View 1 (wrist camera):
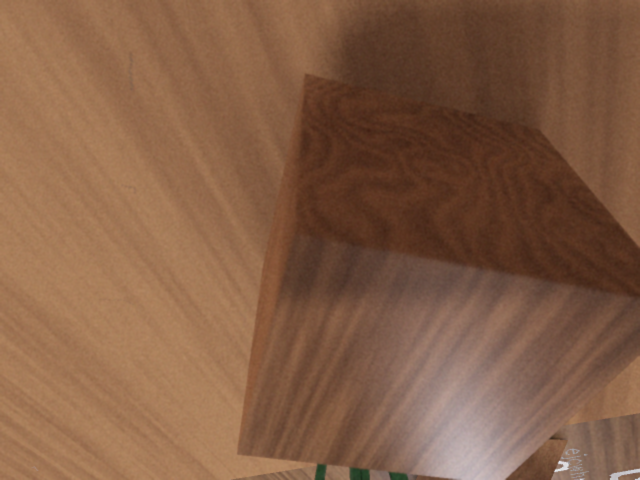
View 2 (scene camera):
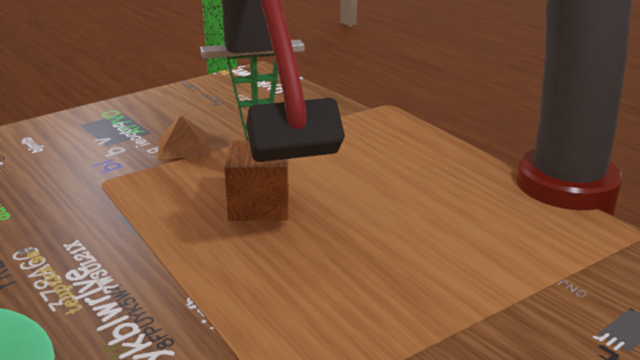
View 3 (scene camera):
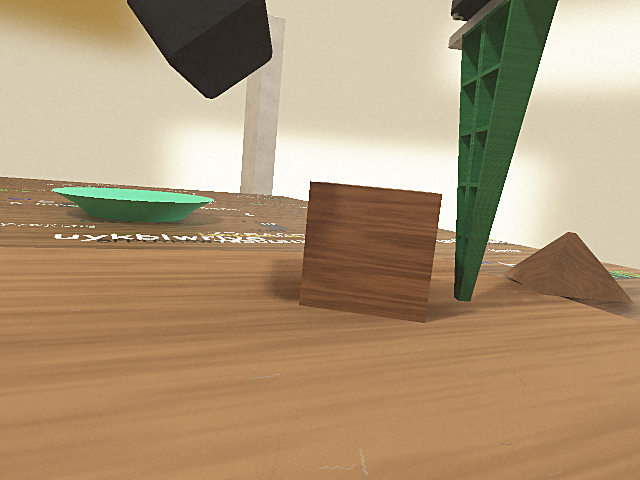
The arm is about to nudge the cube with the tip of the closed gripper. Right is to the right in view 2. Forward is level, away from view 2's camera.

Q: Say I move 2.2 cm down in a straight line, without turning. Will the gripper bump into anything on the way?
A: Yes
